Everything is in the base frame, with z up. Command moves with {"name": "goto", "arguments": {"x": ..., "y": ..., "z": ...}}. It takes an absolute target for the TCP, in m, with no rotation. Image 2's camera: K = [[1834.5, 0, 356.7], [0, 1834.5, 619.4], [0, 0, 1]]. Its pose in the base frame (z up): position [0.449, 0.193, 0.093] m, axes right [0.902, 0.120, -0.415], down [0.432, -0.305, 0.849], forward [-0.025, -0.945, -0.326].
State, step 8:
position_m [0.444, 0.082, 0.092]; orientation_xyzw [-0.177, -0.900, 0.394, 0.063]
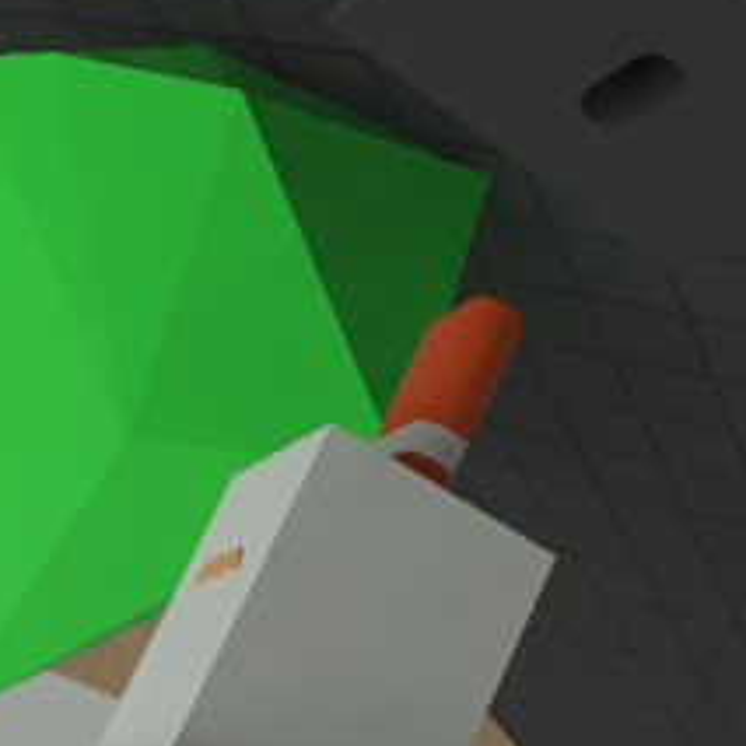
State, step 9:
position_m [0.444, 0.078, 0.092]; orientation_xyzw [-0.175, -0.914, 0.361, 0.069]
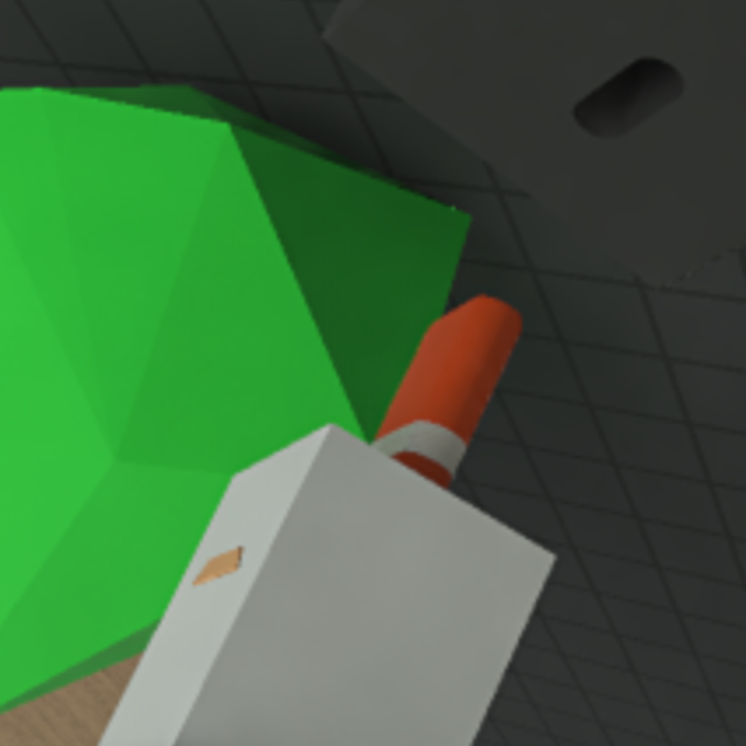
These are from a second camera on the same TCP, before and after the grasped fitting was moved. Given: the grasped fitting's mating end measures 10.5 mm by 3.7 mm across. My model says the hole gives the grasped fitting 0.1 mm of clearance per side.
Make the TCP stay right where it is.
{"name": "goto", "arguments": {"x": 0.444, "y": 0.078, "z": 0.092}}

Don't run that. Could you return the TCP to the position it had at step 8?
{"name": "goto", "arguments": {"x": 0.444, "y": 0.082, "z": 0.092}}
